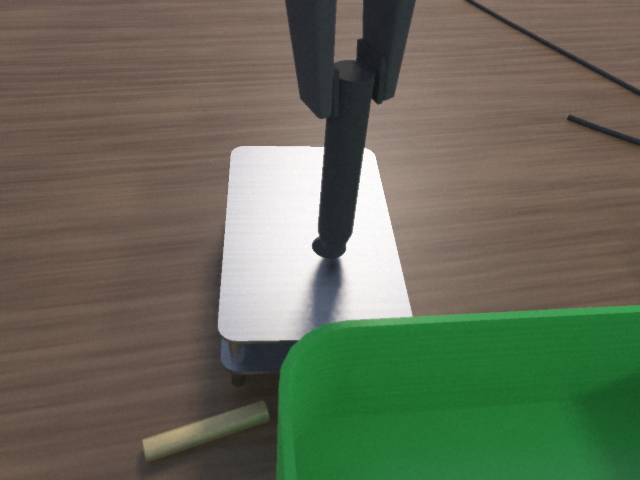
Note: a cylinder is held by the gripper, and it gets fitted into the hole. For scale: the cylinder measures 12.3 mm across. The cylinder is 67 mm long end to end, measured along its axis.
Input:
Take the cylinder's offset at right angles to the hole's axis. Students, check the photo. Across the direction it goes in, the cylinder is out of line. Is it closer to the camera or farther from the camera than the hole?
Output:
Closer
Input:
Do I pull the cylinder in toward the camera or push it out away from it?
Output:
Push it out away from the camera, 3.0 mm.
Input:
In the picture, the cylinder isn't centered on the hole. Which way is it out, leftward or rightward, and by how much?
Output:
Rightward, 1.5 mm
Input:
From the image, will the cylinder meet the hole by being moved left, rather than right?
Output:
Yes
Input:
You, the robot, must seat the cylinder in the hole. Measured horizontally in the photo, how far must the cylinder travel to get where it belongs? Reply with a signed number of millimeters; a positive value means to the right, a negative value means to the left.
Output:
-1.5 mm
